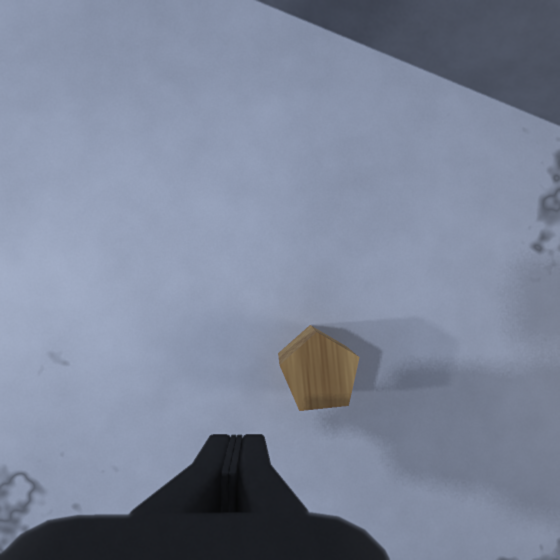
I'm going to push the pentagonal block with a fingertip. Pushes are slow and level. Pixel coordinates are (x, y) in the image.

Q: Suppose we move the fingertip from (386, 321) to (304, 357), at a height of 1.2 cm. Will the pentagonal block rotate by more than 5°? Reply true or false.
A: true
